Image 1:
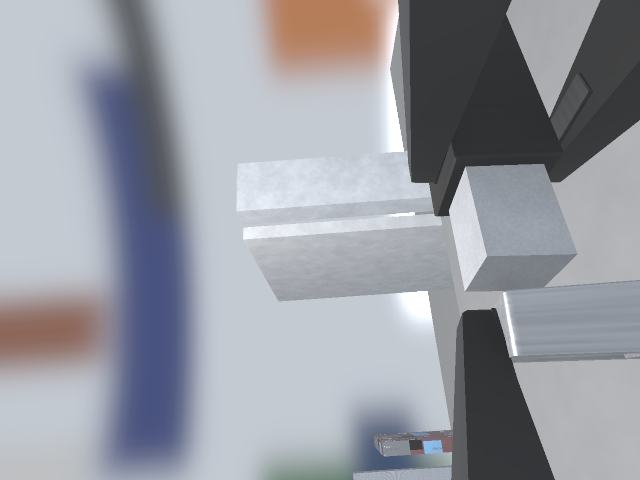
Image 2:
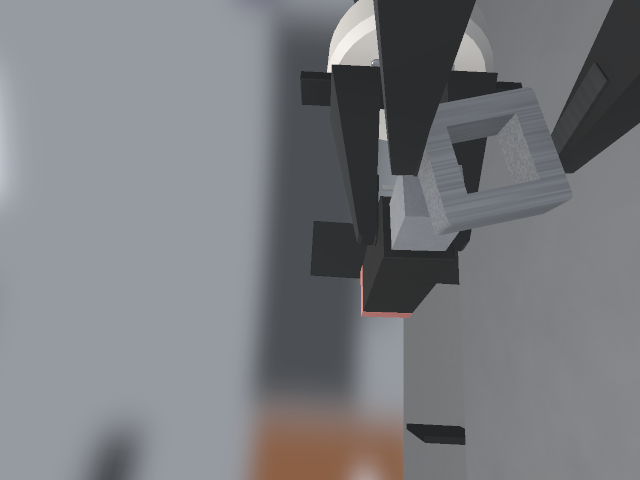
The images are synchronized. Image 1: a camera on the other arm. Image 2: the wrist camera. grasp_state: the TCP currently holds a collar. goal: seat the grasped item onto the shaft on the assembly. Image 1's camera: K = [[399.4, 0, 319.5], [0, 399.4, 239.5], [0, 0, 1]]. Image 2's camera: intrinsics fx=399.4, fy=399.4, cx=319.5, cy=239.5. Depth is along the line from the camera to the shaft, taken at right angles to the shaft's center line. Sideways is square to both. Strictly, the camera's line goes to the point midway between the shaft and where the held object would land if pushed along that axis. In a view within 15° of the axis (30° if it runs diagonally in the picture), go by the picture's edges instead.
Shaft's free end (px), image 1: (516, 274)
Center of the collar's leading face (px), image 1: (575, 299)
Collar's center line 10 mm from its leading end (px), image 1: (586, 344)
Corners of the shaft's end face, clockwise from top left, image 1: (486, 256), (577, 254), (540, 290), (464, 291)
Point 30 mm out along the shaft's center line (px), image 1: (552, 406)
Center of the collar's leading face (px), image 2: (474, 170)
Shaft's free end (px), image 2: (434, 189)
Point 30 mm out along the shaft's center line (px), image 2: (464, 126)
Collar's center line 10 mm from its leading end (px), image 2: (488, 156)
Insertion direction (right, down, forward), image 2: [0.01, 0.42, 0.91]
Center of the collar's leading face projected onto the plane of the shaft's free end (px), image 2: (466, 184)
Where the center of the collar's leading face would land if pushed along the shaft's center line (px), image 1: (565, 269)
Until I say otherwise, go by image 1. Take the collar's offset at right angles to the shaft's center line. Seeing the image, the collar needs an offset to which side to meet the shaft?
The left
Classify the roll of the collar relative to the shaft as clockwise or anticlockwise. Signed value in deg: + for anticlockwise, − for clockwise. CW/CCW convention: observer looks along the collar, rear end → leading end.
+14
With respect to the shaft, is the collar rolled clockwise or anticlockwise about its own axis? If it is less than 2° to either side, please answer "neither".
Anticlockwise
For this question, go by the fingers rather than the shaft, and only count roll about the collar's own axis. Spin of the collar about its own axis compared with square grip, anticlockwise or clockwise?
Anticlockwise
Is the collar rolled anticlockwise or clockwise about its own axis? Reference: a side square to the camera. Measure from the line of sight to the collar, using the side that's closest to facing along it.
Clockwise
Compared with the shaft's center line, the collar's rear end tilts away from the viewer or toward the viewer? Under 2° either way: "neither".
Away
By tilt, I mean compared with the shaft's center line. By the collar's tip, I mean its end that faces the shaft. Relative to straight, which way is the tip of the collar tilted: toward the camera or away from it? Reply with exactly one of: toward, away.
toward
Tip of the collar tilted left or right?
Right
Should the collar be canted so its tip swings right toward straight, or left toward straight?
Left
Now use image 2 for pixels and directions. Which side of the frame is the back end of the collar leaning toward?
Right
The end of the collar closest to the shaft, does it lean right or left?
It leans left.
